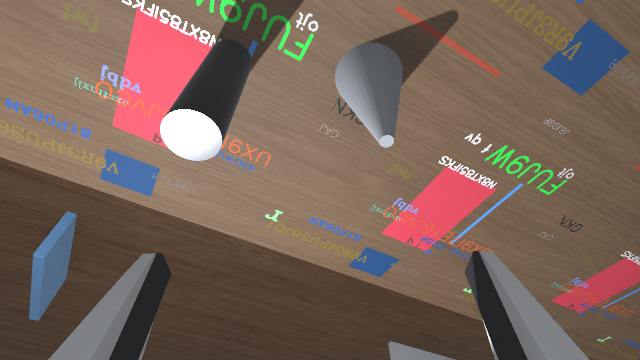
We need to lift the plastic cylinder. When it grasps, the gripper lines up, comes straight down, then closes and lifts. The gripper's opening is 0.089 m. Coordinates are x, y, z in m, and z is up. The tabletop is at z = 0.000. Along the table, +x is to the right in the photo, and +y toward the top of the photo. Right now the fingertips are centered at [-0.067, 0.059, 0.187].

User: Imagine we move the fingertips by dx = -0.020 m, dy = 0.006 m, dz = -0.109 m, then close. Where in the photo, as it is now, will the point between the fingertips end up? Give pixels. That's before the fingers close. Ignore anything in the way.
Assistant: [279, 85]

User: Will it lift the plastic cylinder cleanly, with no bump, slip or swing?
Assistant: No.

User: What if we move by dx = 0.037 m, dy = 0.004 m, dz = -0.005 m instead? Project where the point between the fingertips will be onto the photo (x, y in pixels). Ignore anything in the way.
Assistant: [440, 239]

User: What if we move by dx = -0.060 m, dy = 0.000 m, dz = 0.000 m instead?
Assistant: [113, 262]
